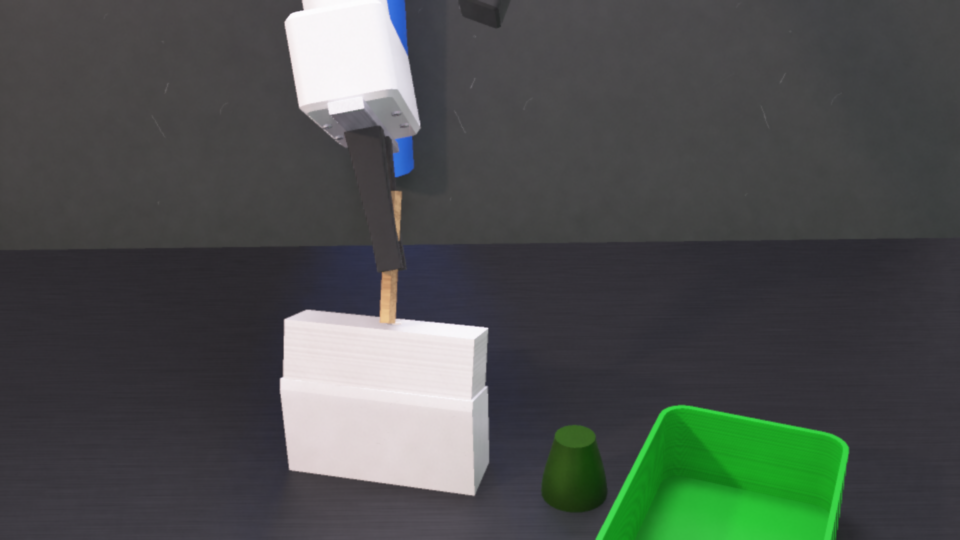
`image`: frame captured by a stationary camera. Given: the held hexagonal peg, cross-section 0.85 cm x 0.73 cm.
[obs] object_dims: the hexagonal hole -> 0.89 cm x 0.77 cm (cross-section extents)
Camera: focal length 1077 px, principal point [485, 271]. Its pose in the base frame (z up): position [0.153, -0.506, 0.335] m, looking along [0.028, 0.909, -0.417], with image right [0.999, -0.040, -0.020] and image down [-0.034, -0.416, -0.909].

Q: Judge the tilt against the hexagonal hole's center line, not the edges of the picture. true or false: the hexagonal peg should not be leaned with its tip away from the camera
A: false
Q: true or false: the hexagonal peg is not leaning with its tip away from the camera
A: true
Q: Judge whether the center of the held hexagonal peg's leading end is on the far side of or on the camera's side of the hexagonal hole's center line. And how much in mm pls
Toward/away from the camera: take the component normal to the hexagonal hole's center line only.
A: Hard to tell from this view: somewhere between 16.0 mm to the camera's side and 5.0 mm to the camera's side. A closer look or another angle would help.
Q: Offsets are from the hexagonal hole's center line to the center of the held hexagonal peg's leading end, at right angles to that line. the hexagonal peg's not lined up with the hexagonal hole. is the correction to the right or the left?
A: to the right
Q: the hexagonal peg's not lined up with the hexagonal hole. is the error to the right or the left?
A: to the left
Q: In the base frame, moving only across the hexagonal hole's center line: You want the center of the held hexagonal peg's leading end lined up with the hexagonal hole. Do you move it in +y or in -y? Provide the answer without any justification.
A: +y
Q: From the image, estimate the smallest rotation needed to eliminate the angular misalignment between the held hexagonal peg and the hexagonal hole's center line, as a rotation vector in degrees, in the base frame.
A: [11, 0, -1]
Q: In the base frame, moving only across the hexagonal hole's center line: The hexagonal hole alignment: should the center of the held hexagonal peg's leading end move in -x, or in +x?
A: +x
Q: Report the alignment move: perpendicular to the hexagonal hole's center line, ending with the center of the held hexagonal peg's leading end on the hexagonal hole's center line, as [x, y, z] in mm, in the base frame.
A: [2.8, 9.2, -2.8]
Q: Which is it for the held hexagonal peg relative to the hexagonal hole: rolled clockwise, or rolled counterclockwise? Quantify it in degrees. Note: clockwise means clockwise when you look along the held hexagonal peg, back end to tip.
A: Unclear from this view: somewhere between 7.0° clockwise and 21.0° counterclockwise. I'd look again from closer, or from another side.
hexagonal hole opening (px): [393, 323]
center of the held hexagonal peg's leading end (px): [387, 323]
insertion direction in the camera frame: [-0.05, 0.99, 0.16]
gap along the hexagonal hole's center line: 2.0 mm
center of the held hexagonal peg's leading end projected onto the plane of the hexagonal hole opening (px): [387, 326]
